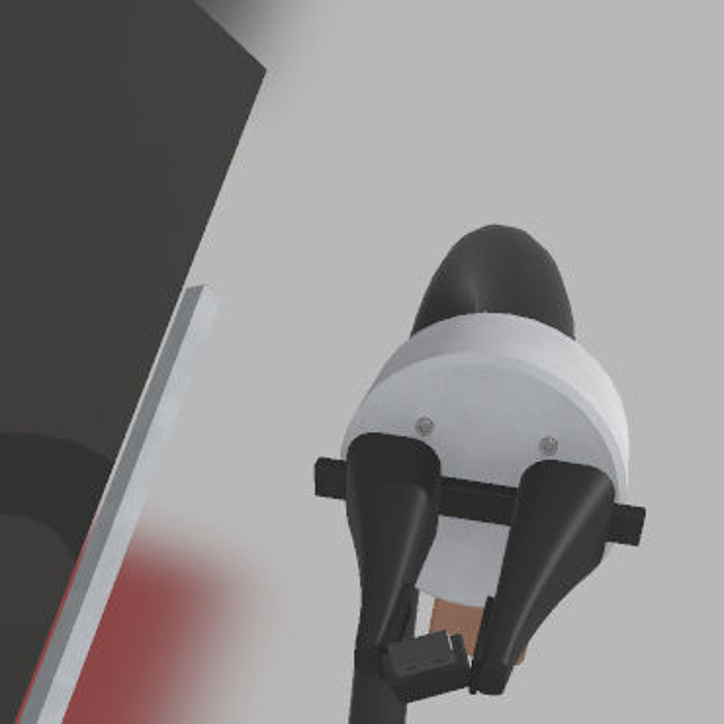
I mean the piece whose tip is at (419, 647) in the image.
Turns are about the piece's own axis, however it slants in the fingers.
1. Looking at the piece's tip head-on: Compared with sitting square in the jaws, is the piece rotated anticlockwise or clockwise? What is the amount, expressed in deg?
24° anticlockwise
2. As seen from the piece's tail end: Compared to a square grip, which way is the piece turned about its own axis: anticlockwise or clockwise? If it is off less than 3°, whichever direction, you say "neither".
Clockwise
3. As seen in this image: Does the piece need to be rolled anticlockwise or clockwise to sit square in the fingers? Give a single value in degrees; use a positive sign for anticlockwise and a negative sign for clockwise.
-24
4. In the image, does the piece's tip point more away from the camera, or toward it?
Toward
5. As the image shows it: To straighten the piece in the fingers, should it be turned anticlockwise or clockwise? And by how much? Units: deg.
24° clockwise
